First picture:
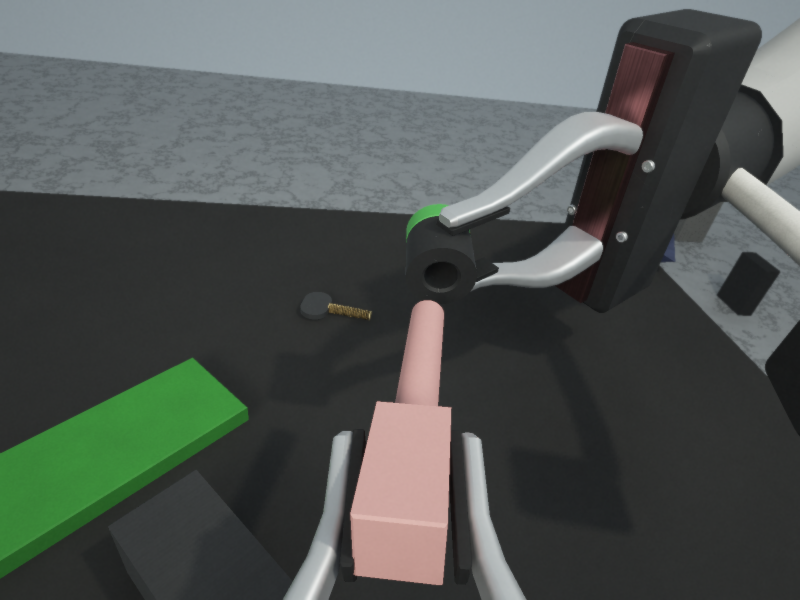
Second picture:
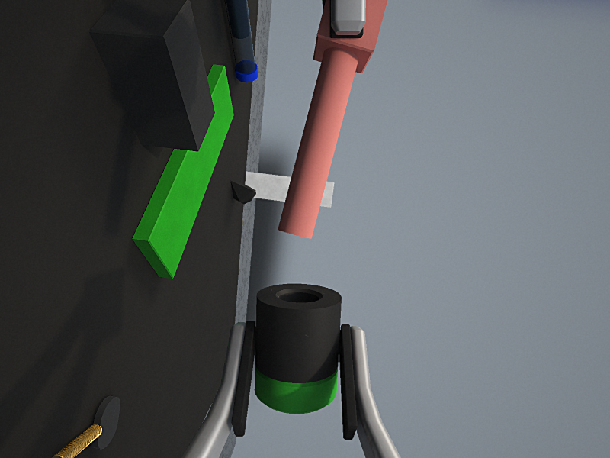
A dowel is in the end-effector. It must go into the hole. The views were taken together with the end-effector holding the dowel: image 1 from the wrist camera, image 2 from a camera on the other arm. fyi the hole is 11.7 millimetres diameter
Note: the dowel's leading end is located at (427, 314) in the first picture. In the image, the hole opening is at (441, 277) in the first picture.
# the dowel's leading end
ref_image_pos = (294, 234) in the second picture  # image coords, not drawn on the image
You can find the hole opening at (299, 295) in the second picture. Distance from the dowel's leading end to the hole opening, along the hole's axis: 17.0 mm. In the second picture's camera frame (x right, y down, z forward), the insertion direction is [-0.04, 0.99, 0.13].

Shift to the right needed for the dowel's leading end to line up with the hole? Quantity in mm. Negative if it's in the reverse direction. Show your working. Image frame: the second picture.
Leading end at (294, 234), hole at (299, 295)
Gap along the axis ≈ 17.0 mm
Pushed straight in, it lands at (292, 289)
Its miss has a component of 6.8 px to the left
Scale that way ≈ 3.39 px/mm
Offset = 6.8 / 3.39 = 2.0 mm
So: 2.0
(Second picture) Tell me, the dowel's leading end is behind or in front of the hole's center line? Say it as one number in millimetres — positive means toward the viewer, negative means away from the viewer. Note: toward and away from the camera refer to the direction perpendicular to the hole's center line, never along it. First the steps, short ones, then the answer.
The second picture: leading end at (294, 234), hole at (299, 295)
The first picture: leading end at (427, 314), hole at (441, 277)
Let g be the gap along the axis, d the offset away from the second picture's camera, and s the offset to the right in the second picture
s ≈ -2.0 mm
In the second picture it looks 17.7 mm out along the axis: 0.96 g + 0.3 d = 17.7
In the first picture it looks -5.1 mm across the axis (right is positive): -0.99 d + 0.13 s = -5.1
Solving: g = 16.9 mm, d = 4.9 mm
So: -4.9
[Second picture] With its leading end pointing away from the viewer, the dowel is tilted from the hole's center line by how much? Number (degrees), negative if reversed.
-6
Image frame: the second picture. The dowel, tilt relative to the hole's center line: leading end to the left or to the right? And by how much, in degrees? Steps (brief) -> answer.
Leading end at (294, 234)
50 mm back along its center line: (337, 68)
If it were straight, that would be at (300, 56)
The difference has a component of 38.3 px to the right
At about 3.5 px/mm, that's 38.3 / 3.5 = 10.9 mm
Its back end leans asin(10.9 / 50) = 13° that way, so its leading end points to the left
So: left, 13°
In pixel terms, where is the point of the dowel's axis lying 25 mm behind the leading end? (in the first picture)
(422, 359)
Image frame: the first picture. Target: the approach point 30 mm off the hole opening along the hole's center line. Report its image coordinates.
(445, 339)
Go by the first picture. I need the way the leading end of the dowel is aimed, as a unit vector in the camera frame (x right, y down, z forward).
[0.11, -0.46, 0.88]
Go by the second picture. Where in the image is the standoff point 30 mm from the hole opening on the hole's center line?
(303, 190)
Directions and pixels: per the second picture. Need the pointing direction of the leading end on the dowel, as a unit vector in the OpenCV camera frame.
[-0.25, 0.97, 0.02]
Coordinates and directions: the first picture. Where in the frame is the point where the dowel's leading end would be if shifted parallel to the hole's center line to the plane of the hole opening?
(426, 281)
